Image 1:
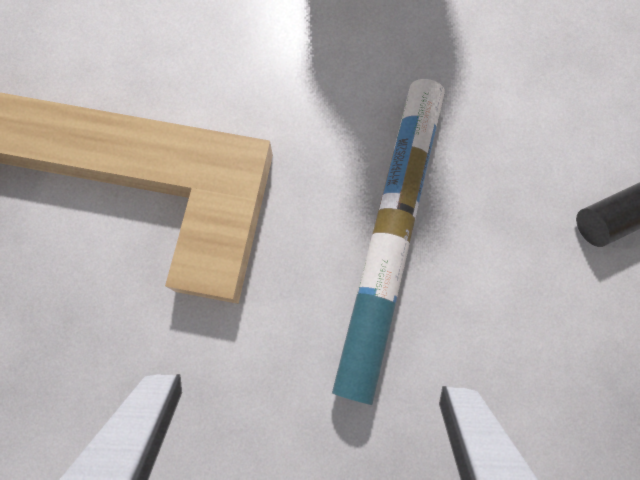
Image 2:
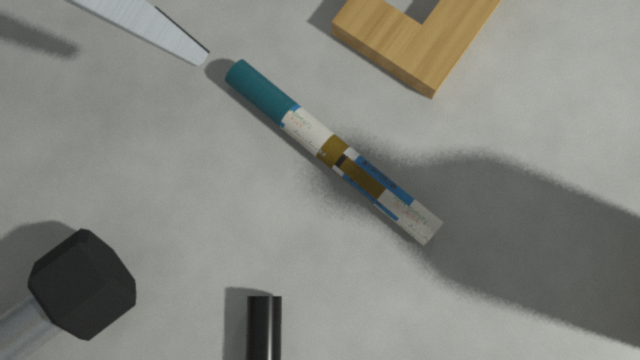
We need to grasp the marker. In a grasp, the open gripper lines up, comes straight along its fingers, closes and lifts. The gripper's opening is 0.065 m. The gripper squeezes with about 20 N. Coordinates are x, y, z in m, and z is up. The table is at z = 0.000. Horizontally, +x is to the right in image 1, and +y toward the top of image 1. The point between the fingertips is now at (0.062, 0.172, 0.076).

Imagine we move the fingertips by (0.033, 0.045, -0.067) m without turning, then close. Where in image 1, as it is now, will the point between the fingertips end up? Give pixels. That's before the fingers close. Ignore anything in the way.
(392, 266)

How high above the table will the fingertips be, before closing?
0.009 m

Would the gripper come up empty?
No

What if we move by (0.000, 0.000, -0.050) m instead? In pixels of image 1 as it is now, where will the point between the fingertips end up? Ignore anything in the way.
(311, 382)

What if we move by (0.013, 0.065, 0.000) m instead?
(356, 150)

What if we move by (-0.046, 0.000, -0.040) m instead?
(172, 383)

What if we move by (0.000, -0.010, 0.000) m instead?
(310, 429)

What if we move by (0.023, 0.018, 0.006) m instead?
(405, 313)

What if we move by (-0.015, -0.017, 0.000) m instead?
(249, 461)

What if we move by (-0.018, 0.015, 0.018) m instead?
(230, 324)

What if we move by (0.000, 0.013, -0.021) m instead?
(311, 341)
